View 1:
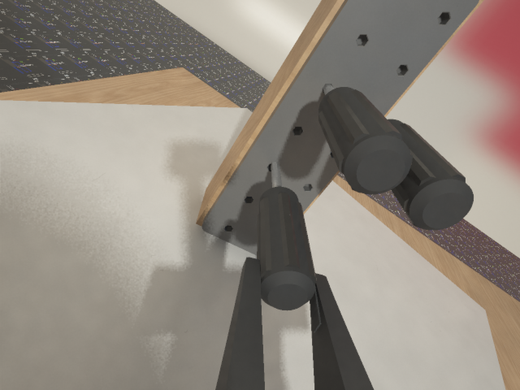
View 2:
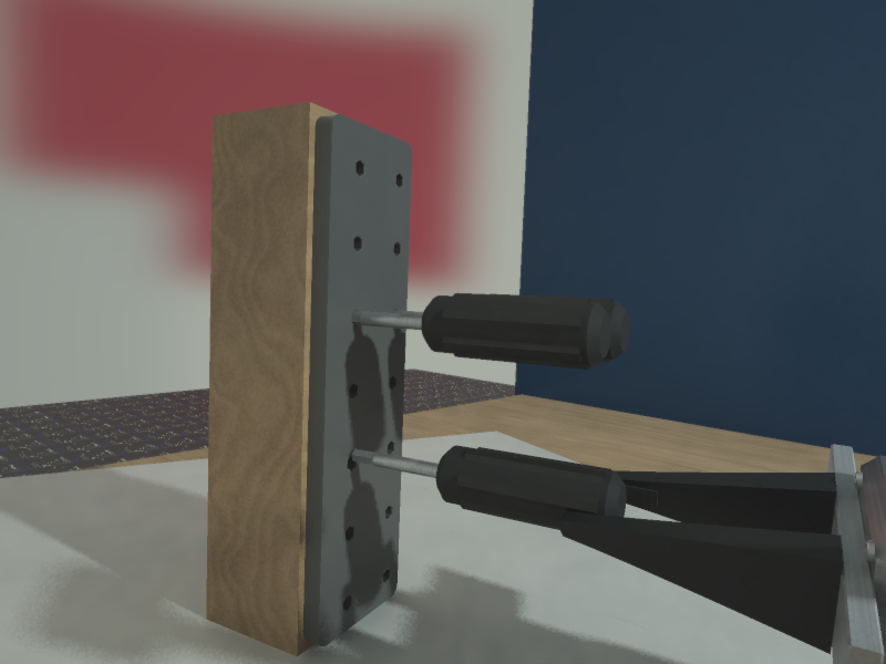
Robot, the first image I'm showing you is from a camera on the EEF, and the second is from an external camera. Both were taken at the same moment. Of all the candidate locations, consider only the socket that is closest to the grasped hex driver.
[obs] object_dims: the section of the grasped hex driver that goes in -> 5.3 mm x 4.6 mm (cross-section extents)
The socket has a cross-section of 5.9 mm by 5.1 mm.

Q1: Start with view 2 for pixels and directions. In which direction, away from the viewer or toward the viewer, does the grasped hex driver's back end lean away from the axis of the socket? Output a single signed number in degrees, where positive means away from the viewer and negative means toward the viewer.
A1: +1.1
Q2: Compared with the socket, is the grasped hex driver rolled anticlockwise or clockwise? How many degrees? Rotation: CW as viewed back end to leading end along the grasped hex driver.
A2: Hard to tell from this view: somewhere between 4.0° anticlockwise and 33.0° anticlockwise. A closer look or another angle would help.
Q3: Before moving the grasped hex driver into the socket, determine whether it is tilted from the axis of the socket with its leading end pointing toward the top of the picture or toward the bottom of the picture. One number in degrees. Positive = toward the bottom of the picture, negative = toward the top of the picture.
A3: +0.3
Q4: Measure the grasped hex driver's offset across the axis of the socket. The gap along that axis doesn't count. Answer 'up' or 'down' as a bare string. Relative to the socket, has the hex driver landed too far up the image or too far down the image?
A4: up
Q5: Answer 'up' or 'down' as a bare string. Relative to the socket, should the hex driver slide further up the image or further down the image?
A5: down
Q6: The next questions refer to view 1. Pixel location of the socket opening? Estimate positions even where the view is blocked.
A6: (272,167)
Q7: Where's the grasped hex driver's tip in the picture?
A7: (275,164)
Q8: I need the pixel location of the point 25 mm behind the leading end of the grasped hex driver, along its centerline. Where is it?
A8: (277,186)
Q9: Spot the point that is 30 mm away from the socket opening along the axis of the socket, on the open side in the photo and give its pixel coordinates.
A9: (273,193)
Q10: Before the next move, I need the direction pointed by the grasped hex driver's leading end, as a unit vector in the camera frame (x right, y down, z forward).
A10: [0.00, -0.54, 0.84]
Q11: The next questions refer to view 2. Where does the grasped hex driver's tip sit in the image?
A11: (355,454)
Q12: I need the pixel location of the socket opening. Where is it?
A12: (352,462)
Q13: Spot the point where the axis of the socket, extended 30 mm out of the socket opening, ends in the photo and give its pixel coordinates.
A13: (419,476)
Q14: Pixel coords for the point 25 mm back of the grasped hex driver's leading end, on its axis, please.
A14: (411,465)
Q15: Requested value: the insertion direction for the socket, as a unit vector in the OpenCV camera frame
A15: [-0.88, -0.07, 0.48]
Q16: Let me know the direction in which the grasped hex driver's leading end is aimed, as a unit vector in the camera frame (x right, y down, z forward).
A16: [-0.89, -0.07, 0.46]
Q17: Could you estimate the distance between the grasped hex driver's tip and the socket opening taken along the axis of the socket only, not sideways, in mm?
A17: 1 mm
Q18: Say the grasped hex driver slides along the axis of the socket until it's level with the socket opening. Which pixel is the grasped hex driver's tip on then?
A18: (352,454)
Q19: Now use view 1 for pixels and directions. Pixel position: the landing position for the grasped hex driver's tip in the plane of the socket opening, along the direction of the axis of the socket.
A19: (275,164)
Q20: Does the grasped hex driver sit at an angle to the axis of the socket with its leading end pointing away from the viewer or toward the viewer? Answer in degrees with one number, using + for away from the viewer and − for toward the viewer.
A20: -0.7
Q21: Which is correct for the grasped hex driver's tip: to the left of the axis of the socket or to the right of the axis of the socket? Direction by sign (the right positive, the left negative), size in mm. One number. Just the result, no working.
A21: +2
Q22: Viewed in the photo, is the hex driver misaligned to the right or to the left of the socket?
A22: Right
